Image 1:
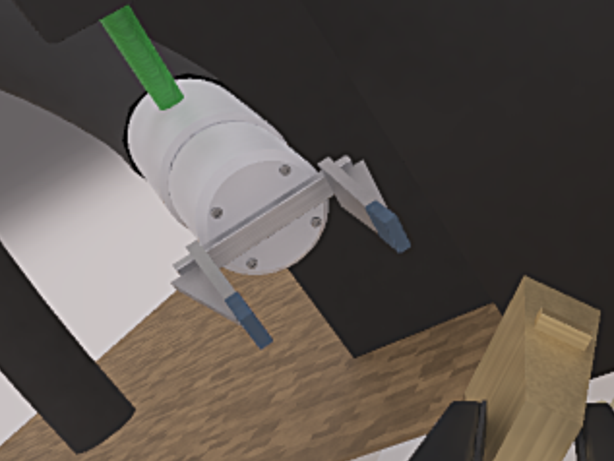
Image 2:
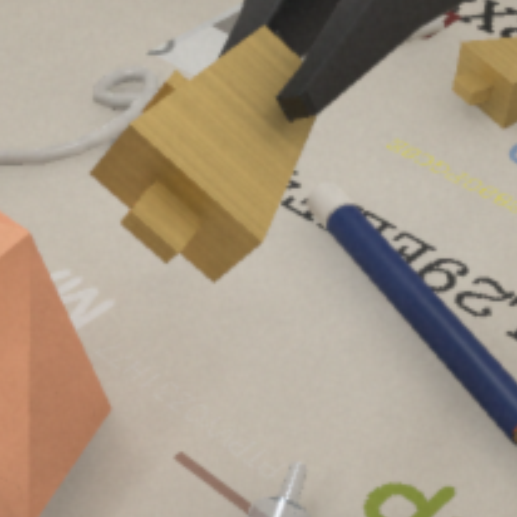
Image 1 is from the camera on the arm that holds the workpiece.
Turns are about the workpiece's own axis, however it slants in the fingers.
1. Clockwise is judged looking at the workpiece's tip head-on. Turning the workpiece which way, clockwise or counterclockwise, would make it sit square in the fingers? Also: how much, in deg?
Clockwise, 26 deg

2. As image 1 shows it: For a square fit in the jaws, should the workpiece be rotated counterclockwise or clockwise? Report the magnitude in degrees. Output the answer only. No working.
Counterclockwise, 26 deg

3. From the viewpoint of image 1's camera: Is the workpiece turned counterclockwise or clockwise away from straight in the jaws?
Clockwise
